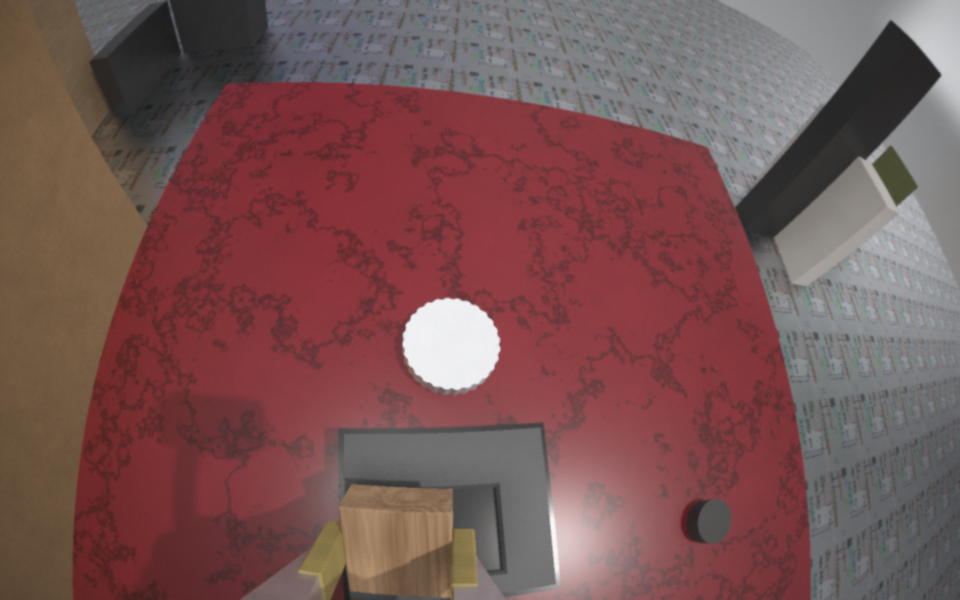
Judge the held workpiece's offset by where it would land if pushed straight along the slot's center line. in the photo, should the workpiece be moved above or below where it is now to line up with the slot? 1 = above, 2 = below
2
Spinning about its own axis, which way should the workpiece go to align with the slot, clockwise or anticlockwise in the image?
It should go anticlockwise.
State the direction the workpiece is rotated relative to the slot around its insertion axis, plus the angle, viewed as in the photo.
clockwise, 2.2°
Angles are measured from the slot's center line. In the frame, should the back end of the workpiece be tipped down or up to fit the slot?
up
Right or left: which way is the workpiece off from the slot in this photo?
It's off to the left.
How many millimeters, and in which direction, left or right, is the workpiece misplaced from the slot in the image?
24.8 mm, left
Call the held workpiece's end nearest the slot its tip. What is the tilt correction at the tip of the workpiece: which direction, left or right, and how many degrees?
Left, 6.6°
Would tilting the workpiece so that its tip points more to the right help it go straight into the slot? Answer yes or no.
no
